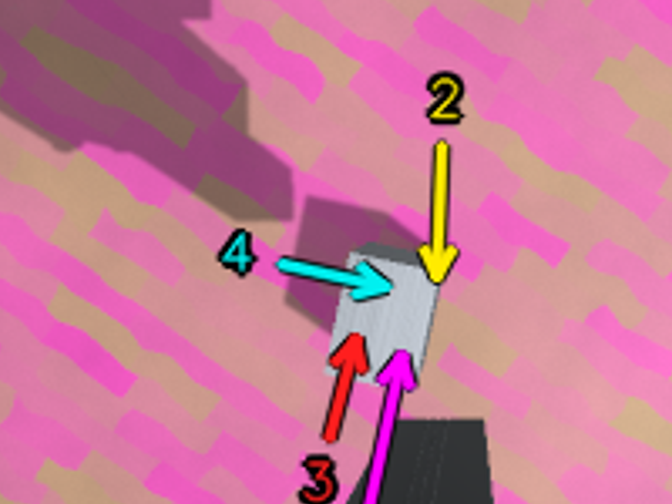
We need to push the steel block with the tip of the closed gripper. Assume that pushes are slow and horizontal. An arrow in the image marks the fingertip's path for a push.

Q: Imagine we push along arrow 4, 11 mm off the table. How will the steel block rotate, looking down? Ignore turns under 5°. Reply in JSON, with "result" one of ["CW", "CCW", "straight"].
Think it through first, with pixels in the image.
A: The push goes from (282, 264) to (385, 286).
In the image, it goes mostly right.
The center of mass is at (389, 312). Projected to the push's height, it's at (392, 308).
The push's line passes above the center of mass.
Pushing right, above the center of mass, turns it clockwise.
Answer: {"result": "CW"}
